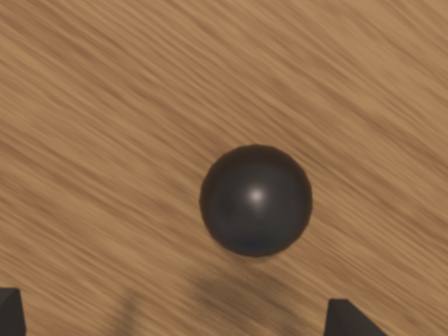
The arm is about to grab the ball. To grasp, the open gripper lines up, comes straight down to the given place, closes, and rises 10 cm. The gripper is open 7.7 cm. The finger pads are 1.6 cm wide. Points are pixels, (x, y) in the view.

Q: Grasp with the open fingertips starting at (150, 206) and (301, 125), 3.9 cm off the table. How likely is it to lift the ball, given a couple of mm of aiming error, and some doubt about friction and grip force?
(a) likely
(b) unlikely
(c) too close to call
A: b
